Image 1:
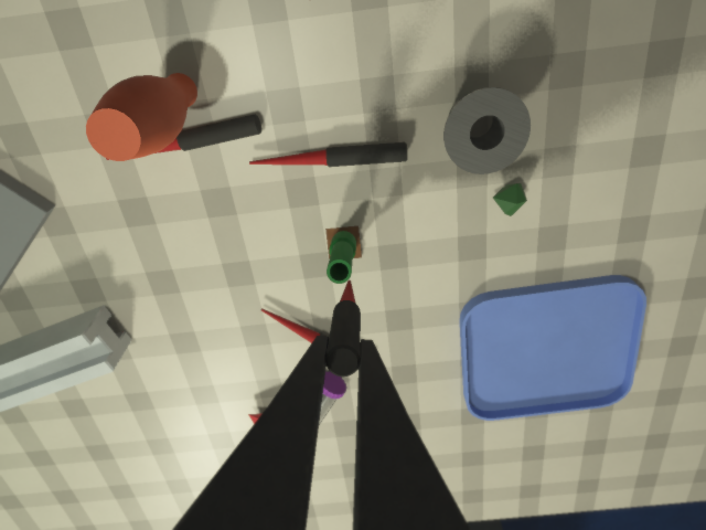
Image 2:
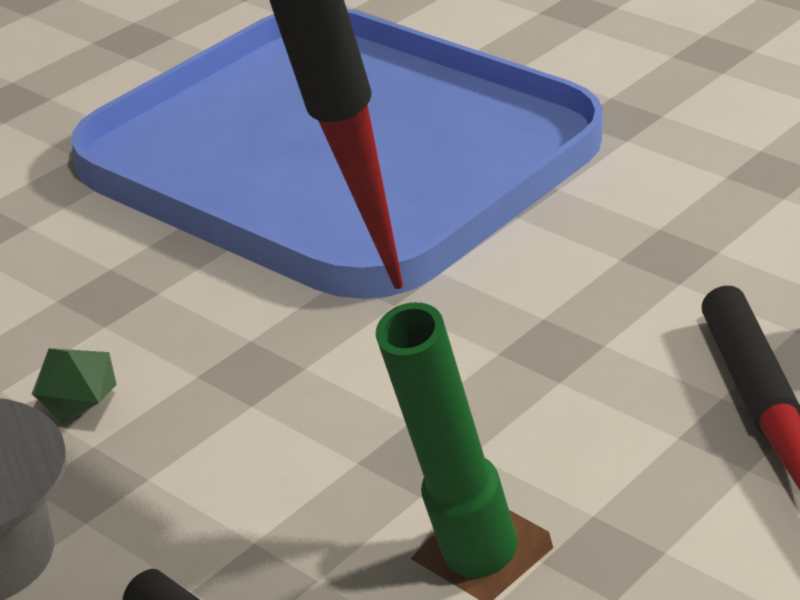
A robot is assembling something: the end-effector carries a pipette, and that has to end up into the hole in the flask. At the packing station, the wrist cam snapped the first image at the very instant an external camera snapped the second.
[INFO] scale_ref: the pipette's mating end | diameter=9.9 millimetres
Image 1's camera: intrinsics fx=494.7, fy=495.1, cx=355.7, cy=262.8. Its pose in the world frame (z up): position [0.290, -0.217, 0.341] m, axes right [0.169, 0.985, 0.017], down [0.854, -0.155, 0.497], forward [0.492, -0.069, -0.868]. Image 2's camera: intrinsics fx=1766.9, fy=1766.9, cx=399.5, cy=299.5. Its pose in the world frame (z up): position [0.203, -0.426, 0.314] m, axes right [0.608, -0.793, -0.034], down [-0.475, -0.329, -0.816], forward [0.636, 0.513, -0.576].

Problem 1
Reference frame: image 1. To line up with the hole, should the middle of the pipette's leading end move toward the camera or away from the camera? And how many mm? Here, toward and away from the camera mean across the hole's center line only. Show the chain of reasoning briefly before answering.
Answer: Image 1: tip at [349, 281], hole at [339, 271]
Image 2: tip at [398, 285], hole at [409, 328]
Let g be the gap along the axis, d the offset away from image 1's camera, and s the offset to the right in image 1
s ≈ 6.3 mm
In image 1 it looks 4.5 mm out along the axis: 0.26 g + 0.96 d - 0.04 s = 4.5
In image 2 it looks 8.9 mm out along the axis: 0.68 g + 0.3 d + 0.66 s = 8.9
Solving: g = 5.4 mm, d = 3.5 mm
Answer: Toward, 3.5 mm
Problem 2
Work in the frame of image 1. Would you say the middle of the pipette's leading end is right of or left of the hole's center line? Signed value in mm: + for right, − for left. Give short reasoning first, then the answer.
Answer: Tip at [349, 281], hole at [339, 271]
Gap along the axis ≈ 5.4 mm
Pushed straight in, it lands at [349, 279]
Its miss has a component of 11.2 px right
Scale that way ≈ 1.79 px/mm
Offset = 11.2 / 1.79 = 6.3 mm
Answer: 6.3
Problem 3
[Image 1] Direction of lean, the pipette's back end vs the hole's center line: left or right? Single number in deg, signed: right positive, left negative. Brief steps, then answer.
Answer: Tip at [349, 281]
50 mm back along its center line: [346, 312]
If it were straight, that would be at [346, 312]
The difference has a component of 0.0 px right
At about 2.21 px/mm, that's 0.0 / 2.21 = 0.0 mm
Its back end leans asin(0.0 / 50) = 0° that way
Answer: 0
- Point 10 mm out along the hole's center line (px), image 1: [338, 276]
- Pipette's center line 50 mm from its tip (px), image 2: [339, 102]
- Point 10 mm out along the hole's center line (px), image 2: [398, 295]
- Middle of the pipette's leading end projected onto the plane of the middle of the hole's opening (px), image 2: [404, 303]
